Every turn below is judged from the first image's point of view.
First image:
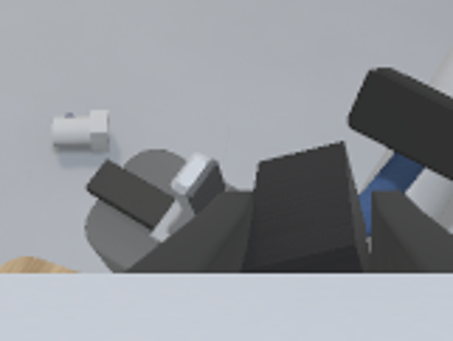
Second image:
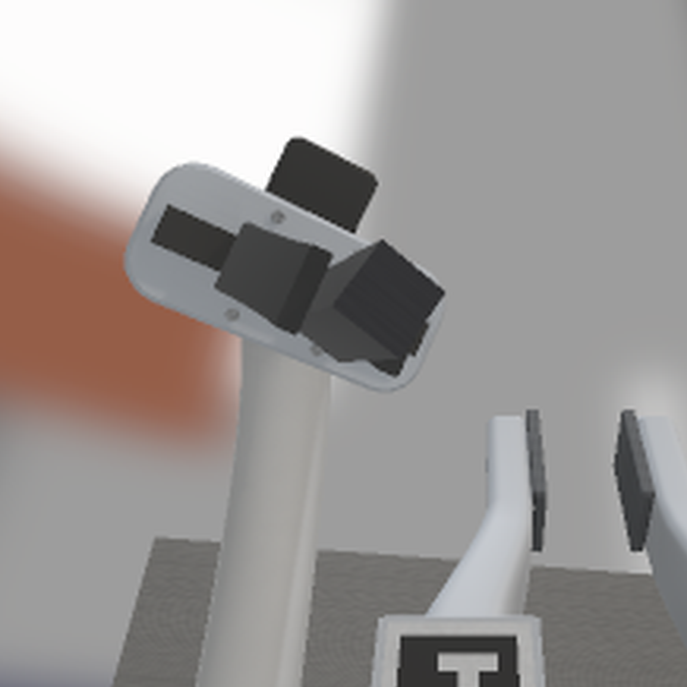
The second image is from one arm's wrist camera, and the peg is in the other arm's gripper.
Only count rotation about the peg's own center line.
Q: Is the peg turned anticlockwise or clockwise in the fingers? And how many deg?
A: anticlockwise, 14°
